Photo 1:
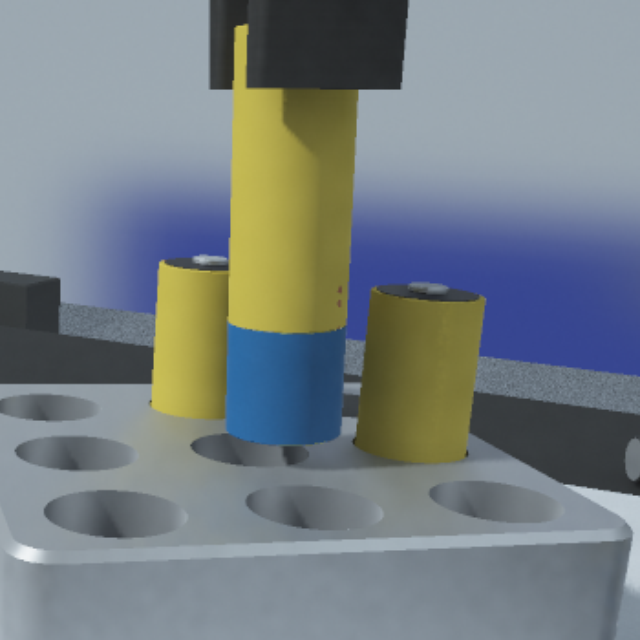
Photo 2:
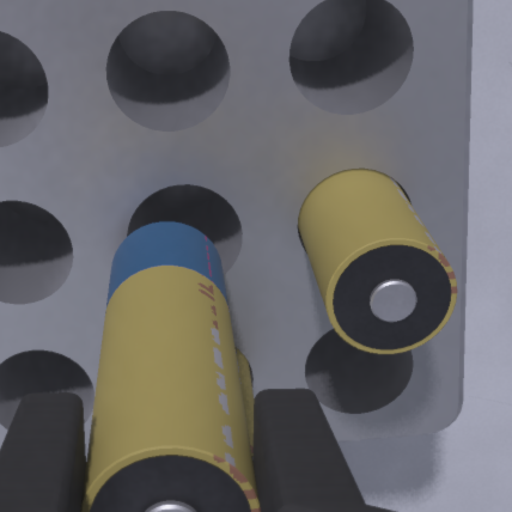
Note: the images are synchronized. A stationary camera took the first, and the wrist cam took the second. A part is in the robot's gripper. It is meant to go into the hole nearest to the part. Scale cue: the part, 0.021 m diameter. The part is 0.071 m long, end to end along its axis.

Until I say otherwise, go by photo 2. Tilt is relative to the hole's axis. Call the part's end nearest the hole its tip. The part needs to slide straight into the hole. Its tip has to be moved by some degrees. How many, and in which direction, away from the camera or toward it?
3 degrees, toward the camera.

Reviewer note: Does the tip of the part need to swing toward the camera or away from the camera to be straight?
The tip needs to swing 3° toward the camera.

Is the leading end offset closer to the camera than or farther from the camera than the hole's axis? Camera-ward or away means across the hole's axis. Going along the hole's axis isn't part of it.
Farther

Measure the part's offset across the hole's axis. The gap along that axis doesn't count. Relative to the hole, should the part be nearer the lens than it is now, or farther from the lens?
Nearer

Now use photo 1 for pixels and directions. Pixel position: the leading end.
(283, 431)

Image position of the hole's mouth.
(249, 449)

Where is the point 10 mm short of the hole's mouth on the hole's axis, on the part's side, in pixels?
(253, 397)

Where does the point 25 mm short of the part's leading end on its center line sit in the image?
(288, 295)

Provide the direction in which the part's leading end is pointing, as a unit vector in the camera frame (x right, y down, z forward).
[-0.01, 0.96, 0.27]

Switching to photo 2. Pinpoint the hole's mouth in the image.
(184, 238)

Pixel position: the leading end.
(166, 272)

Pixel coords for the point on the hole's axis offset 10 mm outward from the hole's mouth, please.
(185, 261)

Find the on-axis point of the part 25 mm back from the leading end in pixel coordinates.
(167, 336)

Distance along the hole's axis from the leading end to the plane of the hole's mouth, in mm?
4 mm

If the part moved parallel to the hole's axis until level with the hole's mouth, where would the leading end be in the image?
(166, 262)

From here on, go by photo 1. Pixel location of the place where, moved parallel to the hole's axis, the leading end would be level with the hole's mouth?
(281, 454)
